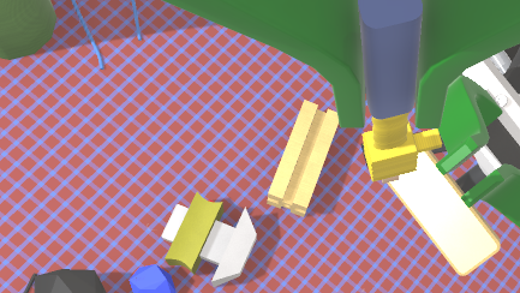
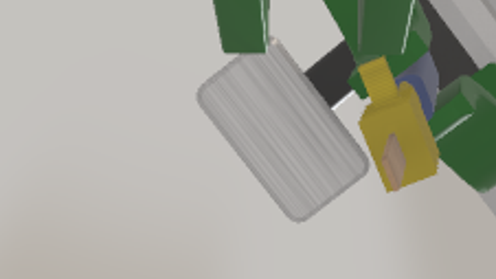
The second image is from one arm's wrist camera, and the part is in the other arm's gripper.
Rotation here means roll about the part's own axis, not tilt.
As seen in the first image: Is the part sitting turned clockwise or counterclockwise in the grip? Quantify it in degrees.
Counterclockwise, 15 degrees
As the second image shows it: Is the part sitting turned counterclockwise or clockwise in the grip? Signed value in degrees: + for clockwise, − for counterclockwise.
+15
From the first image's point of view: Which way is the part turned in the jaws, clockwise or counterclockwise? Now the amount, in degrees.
Counterclockwise, 15 degrees
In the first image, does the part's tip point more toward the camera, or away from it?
Away
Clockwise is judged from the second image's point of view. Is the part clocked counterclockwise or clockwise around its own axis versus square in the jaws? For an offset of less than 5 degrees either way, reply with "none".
Clockwise
